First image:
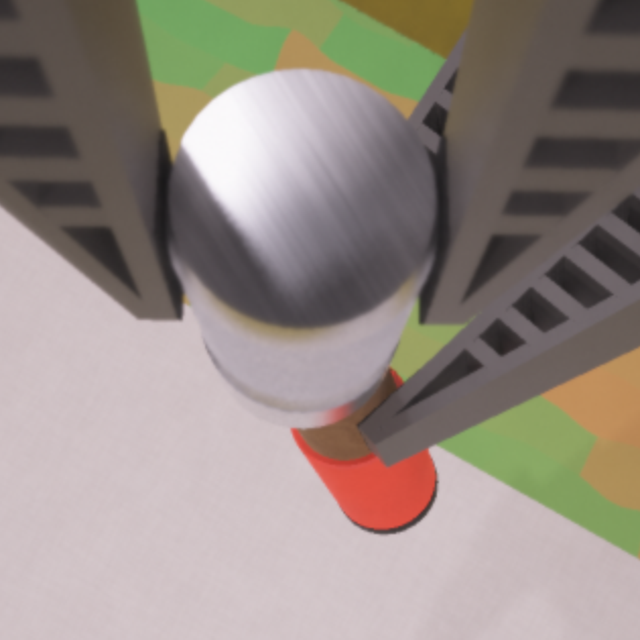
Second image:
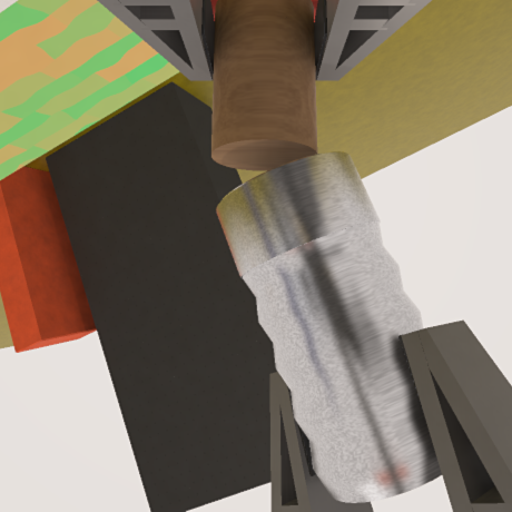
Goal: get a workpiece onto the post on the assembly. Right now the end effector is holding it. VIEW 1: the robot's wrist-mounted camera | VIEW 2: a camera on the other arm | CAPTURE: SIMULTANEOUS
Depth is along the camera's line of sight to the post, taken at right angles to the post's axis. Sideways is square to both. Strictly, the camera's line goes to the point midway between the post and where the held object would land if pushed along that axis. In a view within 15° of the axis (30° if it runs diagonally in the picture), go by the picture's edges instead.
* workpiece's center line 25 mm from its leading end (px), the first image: [301, 291]
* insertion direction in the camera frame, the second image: [0.00, -0.97, 0.24]
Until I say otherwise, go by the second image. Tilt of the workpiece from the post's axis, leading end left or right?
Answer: left
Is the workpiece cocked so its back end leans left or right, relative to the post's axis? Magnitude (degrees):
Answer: 21° right
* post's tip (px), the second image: [264, 156]
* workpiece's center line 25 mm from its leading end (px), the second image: [330, 298]
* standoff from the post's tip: 5.5 mm
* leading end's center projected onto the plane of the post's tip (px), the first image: [309, 353]
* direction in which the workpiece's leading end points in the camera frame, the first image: [-0.03, 0.08, 1.00]
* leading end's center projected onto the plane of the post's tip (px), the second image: [283, 160]
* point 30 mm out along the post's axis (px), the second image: [264, 304]
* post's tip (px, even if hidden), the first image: [306, 328]
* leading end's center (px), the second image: [283, 185]
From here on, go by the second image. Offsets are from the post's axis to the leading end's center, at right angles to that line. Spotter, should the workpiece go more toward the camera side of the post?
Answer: Yes
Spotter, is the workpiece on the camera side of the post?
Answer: No
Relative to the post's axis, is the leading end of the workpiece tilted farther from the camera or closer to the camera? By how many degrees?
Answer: 2° farther
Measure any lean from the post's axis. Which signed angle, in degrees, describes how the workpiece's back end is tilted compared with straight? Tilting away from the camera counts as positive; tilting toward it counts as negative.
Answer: -2°
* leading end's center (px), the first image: [301, 337]
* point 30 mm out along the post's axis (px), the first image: [252, 224]
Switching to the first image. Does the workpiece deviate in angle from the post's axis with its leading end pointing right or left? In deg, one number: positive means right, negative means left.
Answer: -7
